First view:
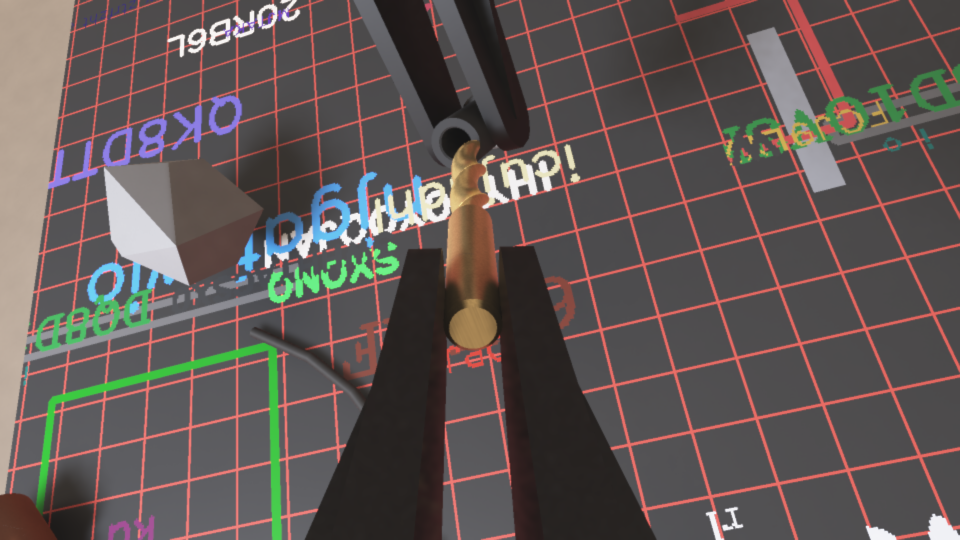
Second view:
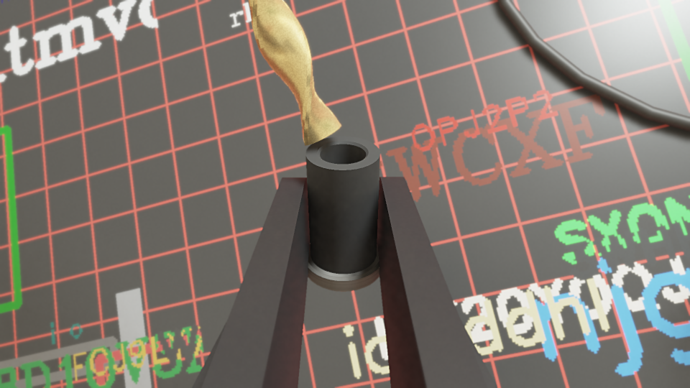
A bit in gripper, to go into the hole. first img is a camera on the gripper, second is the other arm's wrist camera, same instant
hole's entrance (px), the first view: [455, 144]
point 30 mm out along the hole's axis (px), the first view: [407, 180]
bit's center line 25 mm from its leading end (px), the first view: [469, 181]
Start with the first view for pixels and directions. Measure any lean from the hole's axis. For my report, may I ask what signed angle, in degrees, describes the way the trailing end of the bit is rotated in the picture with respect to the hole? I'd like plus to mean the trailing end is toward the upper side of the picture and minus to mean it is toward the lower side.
+3°
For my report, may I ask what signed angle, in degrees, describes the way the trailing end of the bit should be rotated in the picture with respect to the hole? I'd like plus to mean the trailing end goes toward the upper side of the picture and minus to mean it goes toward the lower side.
-3°
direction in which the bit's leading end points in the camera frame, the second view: [0.37, 0.83, 0.41]
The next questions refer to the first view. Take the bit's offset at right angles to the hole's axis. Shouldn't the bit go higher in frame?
Yes
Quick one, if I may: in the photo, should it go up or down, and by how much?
Up, 1 mm
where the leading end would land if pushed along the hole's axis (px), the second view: [323, 146]
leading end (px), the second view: [323, 135]
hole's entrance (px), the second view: [342, 152]
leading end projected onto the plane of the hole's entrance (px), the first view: [471, 150]
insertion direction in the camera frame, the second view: [0.00, 0.85, 0.52]
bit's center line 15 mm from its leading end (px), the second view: [292, 64]
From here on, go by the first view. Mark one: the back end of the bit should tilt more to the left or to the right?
left
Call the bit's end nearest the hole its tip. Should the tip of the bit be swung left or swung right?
It should be swung right.
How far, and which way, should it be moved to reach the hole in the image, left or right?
5 mm left
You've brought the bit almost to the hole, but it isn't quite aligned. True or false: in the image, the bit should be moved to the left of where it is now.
True
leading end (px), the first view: [468, 153]
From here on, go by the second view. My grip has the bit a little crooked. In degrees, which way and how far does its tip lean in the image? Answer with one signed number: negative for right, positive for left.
-21°
